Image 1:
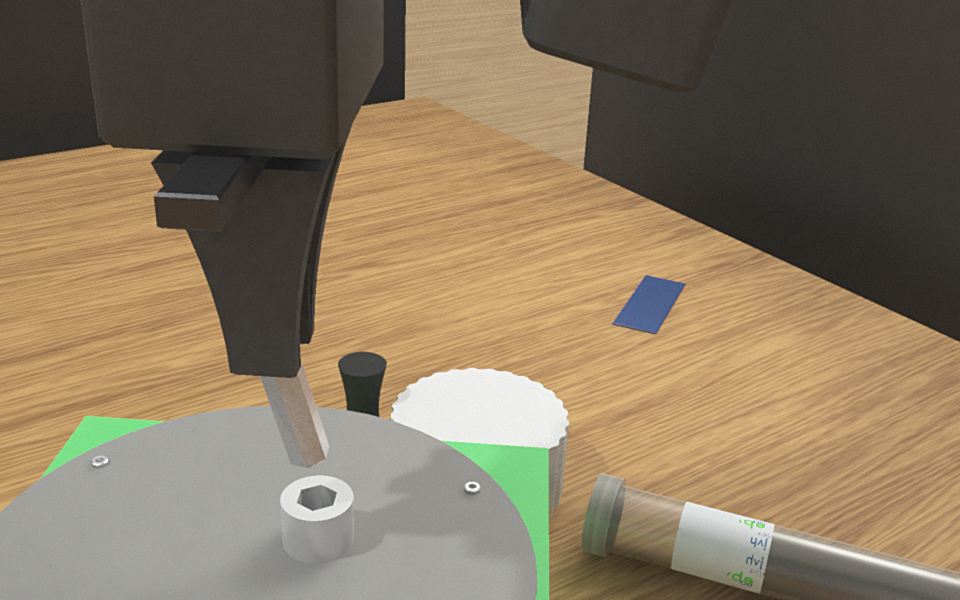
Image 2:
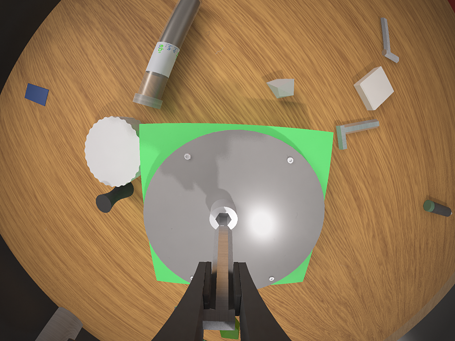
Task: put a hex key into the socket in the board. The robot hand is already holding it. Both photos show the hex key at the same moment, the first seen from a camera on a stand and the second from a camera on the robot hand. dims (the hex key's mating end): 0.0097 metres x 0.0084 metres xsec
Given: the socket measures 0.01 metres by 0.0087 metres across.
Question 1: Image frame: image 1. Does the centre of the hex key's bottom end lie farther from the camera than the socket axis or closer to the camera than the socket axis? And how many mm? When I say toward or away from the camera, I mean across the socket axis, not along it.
0 mm

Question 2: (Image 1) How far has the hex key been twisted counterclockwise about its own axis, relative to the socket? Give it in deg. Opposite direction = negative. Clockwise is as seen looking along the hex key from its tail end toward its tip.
1

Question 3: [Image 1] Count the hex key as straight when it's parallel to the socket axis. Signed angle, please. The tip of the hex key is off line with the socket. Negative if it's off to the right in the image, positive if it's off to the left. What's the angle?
-14°

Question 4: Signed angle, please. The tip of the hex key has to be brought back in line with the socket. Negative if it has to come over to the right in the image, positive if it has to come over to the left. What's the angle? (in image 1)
14°
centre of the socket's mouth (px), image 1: (317, 497)
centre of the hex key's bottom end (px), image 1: (310, 457)
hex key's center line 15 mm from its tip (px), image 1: (292, 403)
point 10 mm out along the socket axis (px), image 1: (315, 462)
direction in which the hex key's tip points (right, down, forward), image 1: [0.20, 0.88, 0.43]
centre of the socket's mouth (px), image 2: (223, 219)
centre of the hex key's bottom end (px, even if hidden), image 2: (223, 230)
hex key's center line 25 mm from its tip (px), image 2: (222, 267)
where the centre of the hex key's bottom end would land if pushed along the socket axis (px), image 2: (223, 220)
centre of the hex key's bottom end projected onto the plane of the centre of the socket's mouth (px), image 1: (312, 497)
